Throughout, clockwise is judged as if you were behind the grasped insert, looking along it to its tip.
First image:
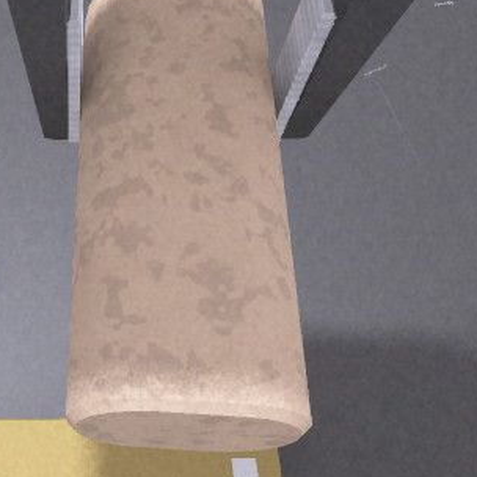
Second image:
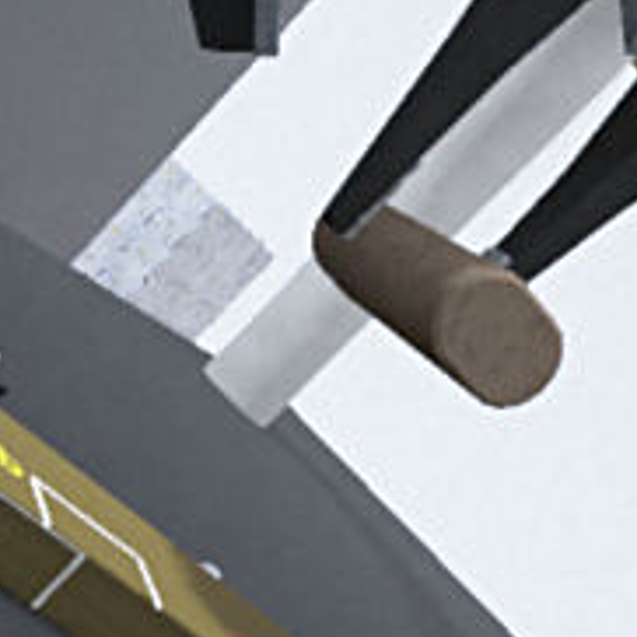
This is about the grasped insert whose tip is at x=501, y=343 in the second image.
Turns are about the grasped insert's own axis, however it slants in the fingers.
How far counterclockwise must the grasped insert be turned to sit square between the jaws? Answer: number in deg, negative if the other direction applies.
-2
